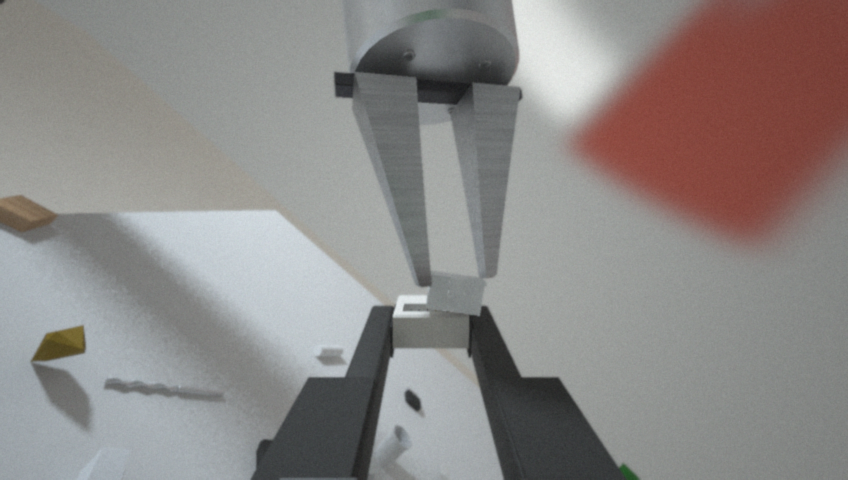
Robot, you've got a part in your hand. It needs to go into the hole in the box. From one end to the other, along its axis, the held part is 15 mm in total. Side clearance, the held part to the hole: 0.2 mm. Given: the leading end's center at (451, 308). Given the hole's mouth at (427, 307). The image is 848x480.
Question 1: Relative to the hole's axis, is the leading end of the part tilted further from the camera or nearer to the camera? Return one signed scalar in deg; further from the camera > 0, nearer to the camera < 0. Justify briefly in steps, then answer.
Leading end at (451, 308)
10 mm back along its center line: (455, 287)
If it were straight, that would be at (452, 287)
The difference has a component of 0.4 px further from the camera
At about 0.61 px/mm, that's 0.4 / 0.61 = 0.7 mm
Its rear end leans asin(0.7 / 10) = 4° that way, so its leading end points nearer to the camera
Final answer: -4
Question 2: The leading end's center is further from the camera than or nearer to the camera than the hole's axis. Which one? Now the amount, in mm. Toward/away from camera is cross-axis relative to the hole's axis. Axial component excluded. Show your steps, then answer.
Leading end at (451, 308), hole at (427, 307)
Gap along the axis ≈ 2.9 mm
Pushed straight in, it lands at (451, 314)
Its miss has a component of 6.9 px nearer to the camera
Scale that way ≈ 0.75 px/mm
Offset = 6.9 / 0.75 = 9.2 mm
Final answer: 9.2 mm nearer
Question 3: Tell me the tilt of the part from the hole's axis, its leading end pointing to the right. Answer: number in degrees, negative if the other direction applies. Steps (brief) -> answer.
Leading end at (451, 308)
10 mm back along its center line: (455, 287)
If it were straight, that would be at (452, 287)
The difference has a component of 3.0 px to the right
At about 2.18 px/mm, that's 3.0 / 2.18 = 1.4 mm
Its rear end leans asin(1.4 / 10) = 8° that way, so its leading end points to the left
Final answer: -8
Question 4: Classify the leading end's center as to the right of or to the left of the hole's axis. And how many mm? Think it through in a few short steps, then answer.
Leading end at (451, 308), hole at (427, 307)
Gap along the axis ≈ 2.9 mm
Pushed straight in, it lands at (451, 314)
Its miss has a component of 24.2 px to the right
Scale that way ≈ 2.08 px/mm
Offset = 24.2 / 2.08 = 11.6 mm
Final answer: 11.6 mm right
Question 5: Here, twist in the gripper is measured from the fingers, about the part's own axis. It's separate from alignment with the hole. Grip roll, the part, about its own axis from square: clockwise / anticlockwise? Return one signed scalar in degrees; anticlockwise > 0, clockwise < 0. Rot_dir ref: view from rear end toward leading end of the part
-18
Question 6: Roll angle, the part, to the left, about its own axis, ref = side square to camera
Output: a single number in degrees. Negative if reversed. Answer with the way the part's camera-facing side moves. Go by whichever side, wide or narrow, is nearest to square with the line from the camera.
-8
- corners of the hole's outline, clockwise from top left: (404, 303), (450, 303), (453, 311), (402, 311)
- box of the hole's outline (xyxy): [402, 303, 453, 311]
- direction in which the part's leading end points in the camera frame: [-0.14, 0.99, 0.05]
